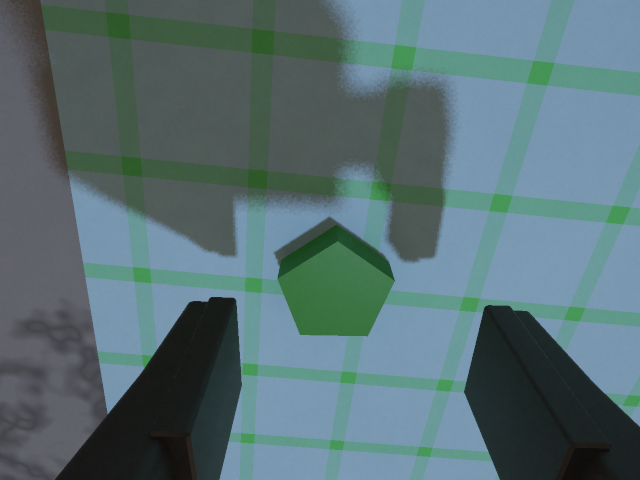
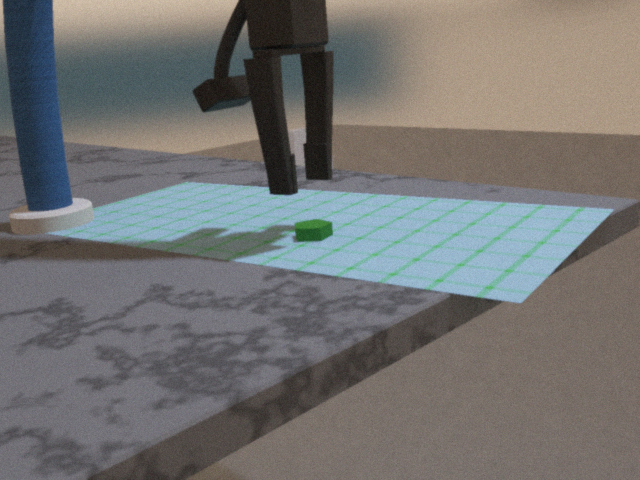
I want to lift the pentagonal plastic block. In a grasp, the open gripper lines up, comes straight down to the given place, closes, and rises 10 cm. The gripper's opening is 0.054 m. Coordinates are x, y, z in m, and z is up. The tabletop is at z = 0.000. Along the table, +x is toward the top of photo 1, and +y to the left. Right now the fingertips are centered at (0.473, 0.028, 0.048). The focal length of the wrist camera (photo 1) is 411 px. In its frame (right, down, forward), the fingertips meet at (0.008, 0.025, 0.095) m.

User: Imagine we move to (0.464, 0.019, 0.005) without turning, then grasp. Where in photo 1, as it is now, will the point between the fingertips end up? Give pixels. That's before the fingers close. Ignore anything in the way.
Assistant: (372, 283)

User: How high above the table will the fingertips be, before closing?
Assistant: 0.005 m

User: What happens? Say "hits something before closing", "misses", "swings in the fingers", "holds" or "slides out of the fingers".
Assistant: hits something before closing
